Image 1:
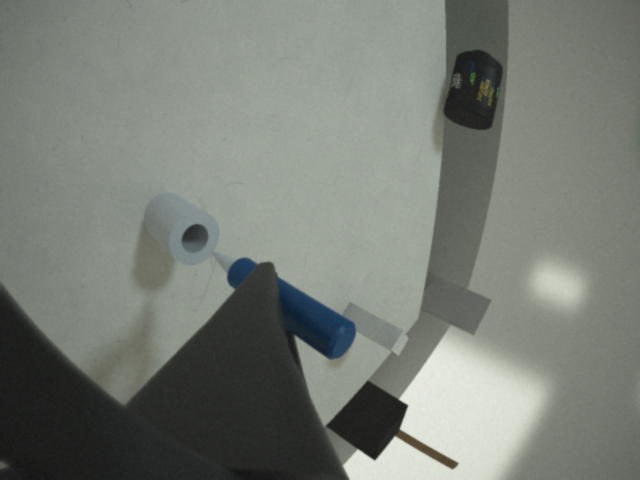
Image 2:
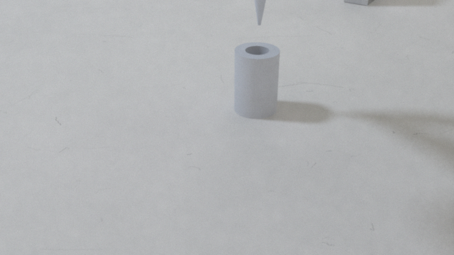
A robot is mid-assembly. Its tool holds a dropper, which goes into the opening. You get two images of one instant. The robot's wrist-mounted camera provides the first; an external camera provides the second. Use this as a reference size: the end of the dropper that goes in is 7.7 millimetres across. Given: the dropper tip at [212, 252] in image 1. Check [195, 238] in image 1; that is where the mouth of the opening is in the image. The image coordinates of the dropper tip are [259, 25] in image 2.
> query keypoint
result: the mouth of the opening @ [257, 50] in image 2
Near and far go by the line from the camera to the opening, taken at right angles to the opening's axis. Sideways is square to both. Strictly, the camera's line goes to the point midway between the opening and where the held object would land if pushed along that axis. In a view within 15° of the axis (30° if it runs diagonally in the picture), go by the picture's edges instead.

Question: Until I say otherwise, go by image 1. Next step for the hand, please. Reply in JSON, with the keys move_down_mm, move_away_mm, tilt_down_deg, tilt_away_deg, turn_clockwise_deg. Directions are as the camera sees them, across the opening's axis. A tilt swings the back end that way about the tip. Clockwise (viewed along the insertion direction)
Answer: {"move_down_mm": -0.1, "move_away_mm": -1.1, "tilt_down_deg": 0, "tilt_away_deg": 0, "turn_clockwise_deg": 0}
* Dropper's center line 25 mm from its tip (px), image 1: [250, 280]
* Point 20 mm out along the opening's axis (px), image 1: [219, 257]
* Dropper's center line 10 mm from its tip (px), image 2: [259, 5]
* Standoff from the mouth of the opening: 13.3 mm
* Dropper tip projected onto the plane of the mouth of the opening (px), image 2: [258, 49]
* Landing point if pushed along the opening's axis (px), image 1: [196, 240]
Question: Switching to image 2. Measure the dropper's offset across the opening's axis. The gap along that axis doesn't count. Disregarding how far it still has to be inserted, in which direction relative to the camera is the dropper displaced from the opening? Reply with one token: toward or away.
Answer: away
